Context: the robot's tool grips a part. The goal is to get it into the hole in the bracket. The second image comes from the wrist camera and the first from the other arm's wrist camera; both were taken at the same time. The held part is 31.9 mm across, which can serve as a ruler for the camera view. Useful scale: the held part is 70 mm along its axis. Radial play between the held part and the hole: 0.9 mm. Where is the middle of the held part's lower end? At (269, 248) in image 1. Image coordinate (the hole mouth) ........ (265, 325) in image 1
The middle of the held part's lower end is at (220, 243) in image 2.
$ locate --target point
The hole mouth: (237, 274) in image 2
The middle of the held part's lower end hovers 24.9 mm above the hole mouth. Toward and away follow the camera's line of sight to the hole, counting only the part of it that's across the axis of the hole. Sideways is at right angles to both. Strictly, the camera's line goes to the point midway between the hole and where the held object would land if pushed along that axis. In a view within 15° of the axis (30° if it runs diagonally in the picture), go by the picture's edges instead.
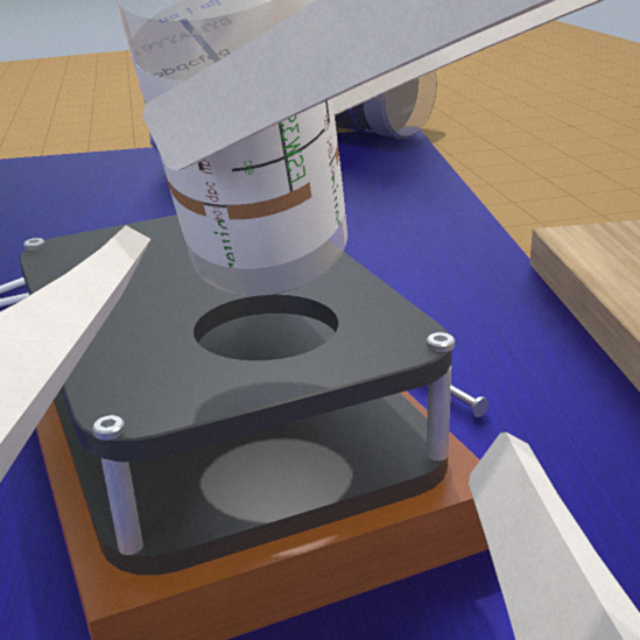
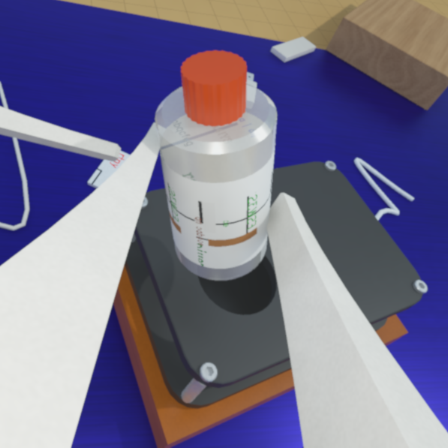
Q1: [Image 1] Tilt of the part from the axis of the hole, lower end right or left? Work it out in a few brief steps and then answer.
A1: Lower end at (269, 248)
30 mm back along its center line: (243, 119)
If it were straight, that would be at (258, 97)
The difference has a component of 16.7 px left
At about 5.5 px/mm, that's 16.7 / 5.5 = 3.0 mm
Its tail end leans asin(3.0 / 30) = 6° that way, so its lower end points right
=> right
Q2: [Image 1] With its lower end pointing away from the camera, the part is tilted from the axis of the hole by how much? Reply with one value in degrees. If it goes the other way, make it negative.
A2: 18
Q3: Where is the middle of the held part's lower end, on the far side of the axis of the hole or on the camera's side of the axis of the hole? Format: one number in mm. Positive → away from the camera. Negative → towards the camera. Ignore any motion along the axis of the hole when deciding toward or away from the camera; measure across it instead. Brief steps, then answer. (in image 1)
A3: Image 1: lower end at (269, 248), hole at (265, 325)
Image 2: lower end at (220, 243), hole at (237, 274)
Let g be the gap along the axis, d the offset away from image 1's camera, and s the offset to the right in image 1
s ≈ 2.0 mm
In image 1 it looks 15.5 mm out along the axis: 0.89 g + 0.45 d = 15.5
In image 2 it looks -10.7 mm across the axis (right is positive): 0.79 d + 0.61 s = -10.7
Solving: g = 25.0 mm, d = -15.1 mm
=> -15.1
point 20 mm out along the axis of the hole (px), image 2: (254, 248)
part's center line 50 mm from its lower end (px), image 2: (216, 132)
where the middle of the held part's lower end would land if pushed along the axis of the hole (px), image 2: (201, 276)
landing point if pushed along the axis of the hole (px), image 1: (277, 355)
